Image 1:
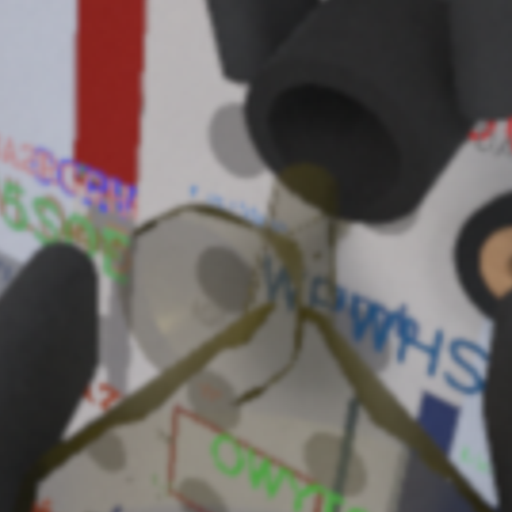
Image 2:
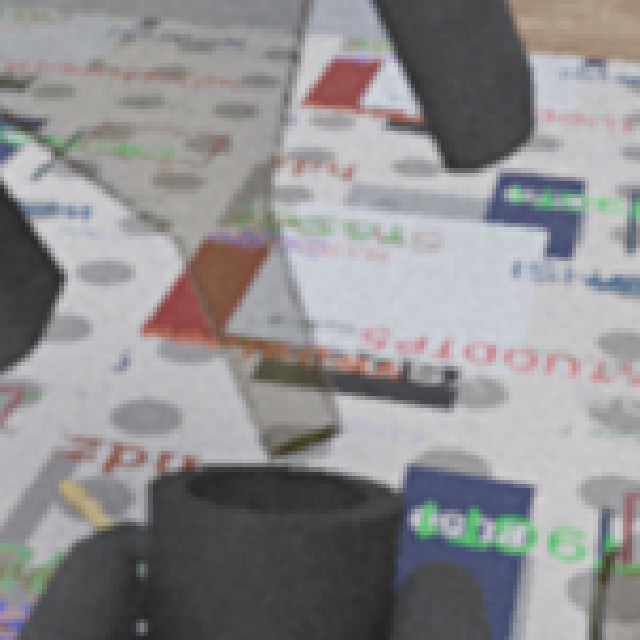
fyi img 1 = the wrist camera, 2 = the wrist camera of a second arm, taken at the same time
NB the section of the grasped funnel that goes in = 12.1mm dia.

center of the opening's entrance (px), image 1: (332, 145)
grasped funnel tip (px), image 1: (305, 188)
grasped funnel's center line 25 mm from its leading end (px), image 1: (289, 316)
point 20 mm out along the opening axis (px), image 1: (260, 235)
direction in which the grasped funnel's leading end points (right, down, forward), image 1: [0.17, -0.74, 0.66]
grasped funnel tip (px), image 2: (306, 444)
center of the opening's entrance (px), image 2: (275, 490)
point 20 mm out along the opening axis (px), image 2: (288, 317)
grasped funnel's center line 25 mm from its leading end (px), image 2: (230, 244)
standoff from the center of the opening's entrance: 5 mm
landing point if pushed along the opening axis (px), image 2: (303, 482)
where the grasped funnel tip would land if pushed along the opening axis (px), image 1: (321, 168)
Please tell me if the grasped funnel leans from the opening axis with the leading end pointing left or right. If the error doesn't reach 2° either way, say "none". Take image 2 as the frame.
right
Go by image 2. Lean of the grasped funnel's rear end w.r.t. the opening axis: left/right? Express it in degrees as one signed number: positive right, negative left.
-25
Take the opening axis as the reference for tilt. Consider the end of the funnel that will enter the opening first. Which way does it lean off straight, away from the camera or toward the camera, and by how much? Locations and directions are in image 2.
Toward the camera, 3°
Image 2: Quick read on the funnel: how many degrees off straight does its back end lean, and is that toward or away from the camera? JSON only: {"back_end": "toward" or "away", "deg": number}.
{"back_end": "away", "deg": 3}
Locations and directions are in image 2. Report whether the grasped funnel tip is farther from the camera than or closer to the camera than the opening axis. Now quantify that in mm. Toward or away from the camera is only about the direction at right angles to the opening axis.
5 mm farther
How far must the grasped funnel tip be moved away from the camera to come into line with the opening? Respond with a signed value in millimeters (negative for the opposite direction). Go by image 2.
-5
